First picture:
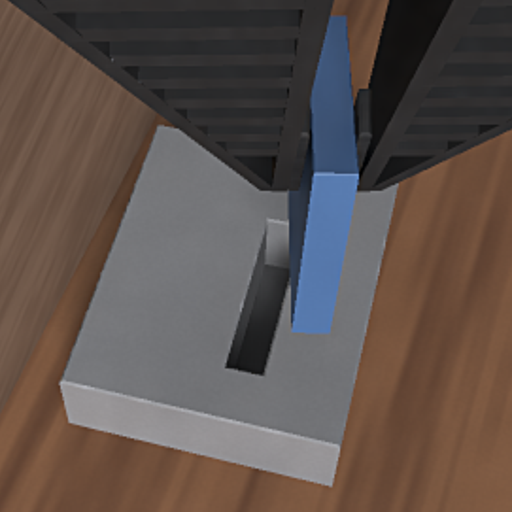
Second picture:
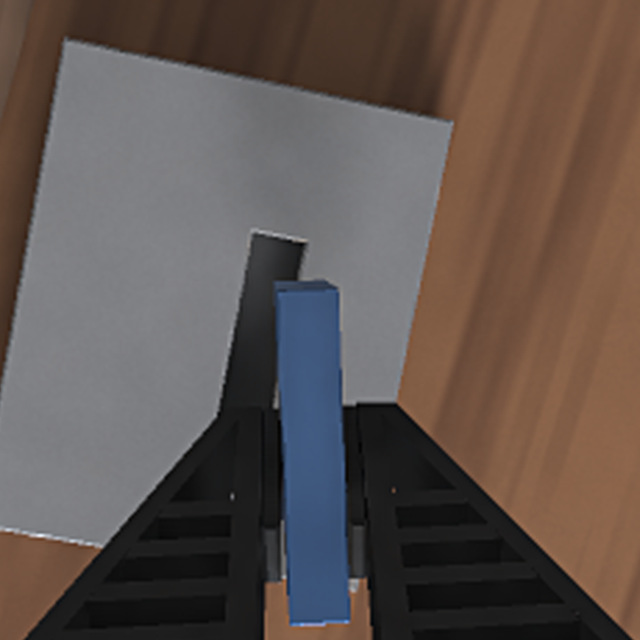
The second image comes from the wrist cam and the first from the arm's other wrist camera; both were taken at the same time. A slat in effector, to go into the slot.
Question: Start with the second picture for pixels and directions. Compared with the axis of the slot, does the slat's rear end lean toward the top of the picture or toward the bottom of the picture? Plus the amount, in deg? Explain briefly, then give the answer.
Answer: Leading end at x=304, y=418
30 mm back along its center line: x=312, y=450
If it were straight, that would be at x=306, y=468
The difference has a component of 17.4 px toward the top of the picture
At about 10.01 px/mm, that's 17.4 / 10.01 = 1.7 mm
Its rear end leans asin(1.7 / 30) = 3° that way, so its leading end points toward the bottom of the picture
Answer: 3 deg up

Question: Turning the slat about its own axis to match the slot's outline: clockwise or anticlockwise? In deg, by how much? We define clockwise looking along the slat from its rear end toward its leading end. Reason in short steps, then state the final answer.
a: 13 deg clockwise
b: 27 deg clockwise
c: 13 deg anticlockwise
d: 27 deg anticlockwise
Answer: Across its leading end, its midline runs from x=279, y=419 to x=329, y=416
Matched to the slot, that would run from x=279, y=413 to x=328, y=422
So it's rolled about 13° anticlockwise
Answer: a

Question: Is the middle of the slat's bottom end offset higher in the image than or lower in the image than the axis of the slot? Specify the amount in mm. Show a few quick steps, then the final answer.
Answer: Leading end at x=304, y=418, slot at x=254, y=364
Gap along the axis ≈ 17.7 mm
Pushed straight in, it lands at x=303, y=395
Its miss has a component of 31.4 px toward the bottom of the picture
Scale that way ≈ 7.75 px/mm
Offset = 31.4 / 7.75 = 4.1 mm
Answer: 4.1 mm lower

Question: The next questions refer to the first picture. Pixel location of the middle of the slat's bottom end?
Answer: x=307, y=254

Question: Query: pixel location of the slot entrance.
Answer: x=265, y=293

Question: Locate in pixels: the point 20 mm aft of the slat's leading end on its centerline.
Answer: x=319, y=168

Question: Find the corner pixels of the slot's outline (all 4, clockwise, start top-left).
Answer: x=267, y=220, x=303, y=226, x=263, y=374, x=225, y=365

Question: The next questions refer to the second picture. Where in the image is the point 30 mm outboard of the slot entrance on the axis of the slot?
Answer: x=247, y=400

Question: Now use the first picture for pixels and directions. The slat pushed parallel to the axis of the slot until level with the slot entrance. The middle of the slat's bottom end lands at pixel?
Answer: x=300, y=313

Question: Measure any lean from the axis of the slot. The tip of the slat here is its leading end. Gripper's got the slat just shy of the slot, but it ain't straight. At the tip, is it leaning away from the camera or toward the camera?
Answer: Toward

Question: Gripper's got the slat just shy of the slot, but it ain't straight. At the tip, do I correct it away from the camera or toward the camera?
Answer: Away
